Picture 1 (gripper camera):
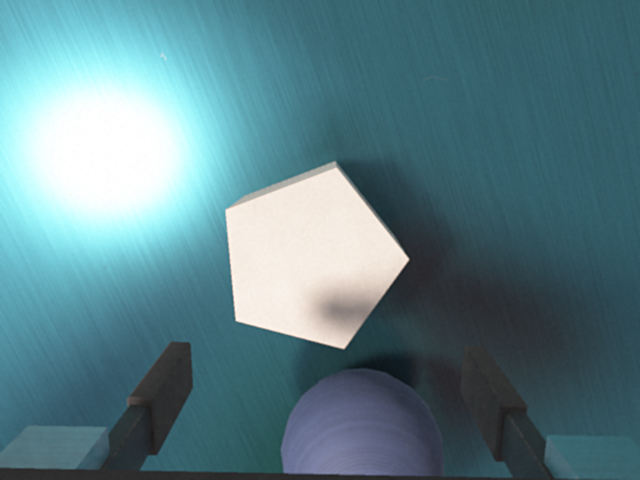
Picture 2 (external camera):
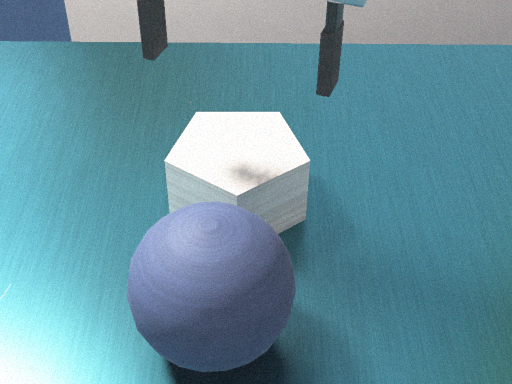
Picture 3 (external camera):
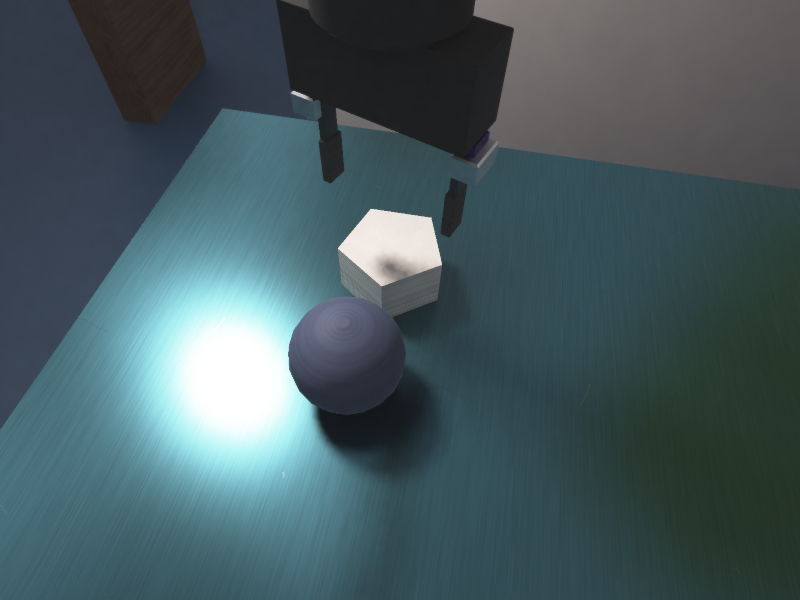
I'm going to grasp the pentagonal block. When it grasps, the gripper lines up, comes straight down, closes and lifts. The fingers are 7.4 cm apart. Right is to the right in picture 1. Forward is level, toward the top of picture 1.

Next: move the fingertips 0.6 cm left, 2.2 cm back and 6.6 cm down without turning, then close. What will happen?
It slips out as the fingers close.

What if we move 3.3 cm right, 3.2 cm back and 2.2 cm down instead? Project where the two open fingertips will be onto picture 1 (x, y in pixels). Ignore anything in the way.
(314, 422) and (535, 426)

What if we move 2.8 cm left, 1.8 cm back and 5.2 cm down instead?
(162, 343) and (350, 346)

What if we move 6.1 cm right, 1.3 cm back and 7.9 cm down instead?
(380, 308) and (548, 310)

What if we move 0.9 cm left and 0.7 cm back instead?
(161, 386) and (426, 390)

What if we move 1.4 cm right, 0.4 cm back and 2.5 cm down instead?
(257, 339) and (482, 342)

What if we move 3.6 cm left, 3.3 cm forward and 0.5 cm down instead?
(60, 246) and (332, 249)

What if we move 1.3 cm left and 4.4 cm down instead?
(191, 307) and (393, 310)

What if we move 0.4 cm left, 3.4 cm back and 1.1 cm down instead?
(197, 446) and (433, 451)
